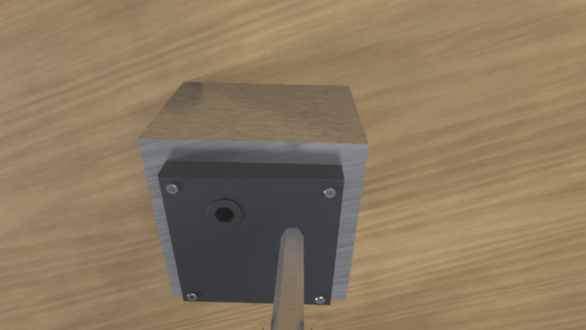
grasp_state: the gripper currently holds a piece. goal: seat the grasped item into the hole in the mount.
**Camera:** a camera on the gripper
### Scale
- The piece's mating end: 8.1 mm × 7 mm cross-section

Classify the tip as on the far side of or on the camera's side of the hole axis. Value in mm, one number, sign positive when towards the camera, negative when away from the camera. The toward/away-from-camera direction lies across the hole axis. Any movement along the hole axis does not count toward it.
10.8
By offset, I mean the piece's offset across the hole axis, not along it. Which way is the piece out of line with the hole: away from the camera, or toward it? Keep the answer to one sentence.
It is out of line toward the camera.
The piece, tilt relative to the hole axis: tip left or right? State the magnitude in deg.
3 degrees right
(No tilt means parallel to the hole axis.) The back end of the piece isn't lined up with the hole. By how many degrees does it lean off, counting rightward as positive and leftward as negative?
-3°
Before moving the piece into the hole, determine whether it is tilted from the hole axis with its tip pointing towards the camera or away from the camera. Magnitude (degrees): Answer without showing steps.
14 degrees away
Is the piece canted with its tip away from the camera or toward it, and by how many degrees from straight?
Tip away from the camera, 14°
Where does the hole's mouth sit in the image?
(224, 214)
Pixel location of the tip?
(292, 236)
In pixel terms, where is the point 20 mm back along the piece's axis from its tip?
(290, 266)
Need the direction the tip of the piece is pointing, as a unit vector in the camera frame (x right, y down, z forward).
[0.03, -0.29, 0.96]
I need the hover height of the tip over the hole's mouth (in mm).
19.3
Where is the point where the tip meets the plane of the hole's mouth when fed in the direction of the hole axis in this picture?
(293, 203)
